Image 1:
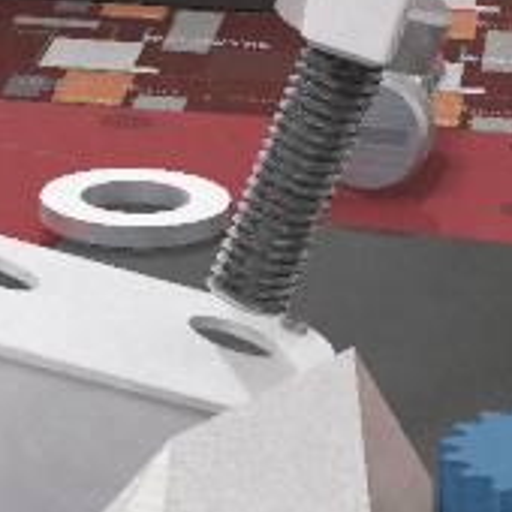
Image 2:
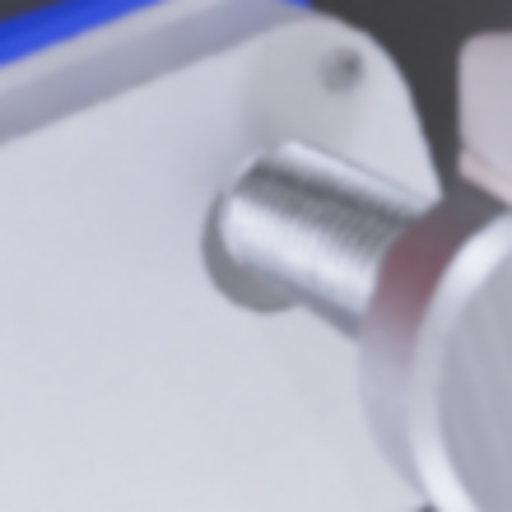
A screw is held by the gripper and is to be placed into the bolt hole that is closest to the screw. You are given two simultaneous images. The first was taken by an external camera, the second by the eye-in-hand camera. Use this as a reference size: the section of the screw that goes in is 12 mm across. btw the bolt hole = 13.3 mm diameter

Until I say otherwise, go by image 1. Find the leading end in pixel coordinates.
(244, 298)
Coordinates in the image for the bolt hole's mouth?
(234, 336)
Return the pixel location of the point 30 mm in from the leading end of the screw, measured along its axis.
(326, 102)
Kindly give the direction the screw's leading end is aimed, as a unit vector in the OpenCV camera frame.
[-0.40, 0.86, 0.32]
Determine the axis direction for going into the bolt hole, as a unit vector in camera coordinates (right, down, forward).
[-0.34, 0.88, 0.32]
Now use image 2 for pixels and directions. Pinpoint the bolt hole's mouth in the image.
(274, 237)
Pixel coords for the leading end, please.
(284, 208)
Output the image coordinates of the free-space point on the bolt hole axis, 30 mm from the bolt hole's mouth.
(407, 334)
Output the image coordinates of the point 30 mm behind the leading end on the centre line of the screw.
(447, 301)
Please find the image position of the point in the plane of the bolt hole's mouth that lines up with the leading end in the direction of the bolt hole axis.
(267, 196)
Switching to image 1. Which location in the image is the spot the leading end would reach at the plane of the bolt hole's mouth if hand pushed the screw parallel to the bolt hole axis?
(234, 328)
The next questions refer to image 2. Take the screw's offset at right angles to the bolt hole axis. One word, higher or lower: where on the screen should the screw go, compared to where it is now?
lower
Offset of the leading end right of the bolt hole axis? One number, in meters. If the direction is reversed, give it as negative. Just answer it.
-0.0007
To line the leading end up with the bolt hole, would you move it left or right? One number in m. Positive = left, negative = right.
-0.0007
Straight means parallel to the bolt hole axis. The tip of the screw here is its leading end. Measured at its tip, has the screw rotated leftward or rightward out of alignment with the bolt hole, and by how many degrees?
Leftward, 4°
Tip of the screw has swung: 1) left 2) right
1
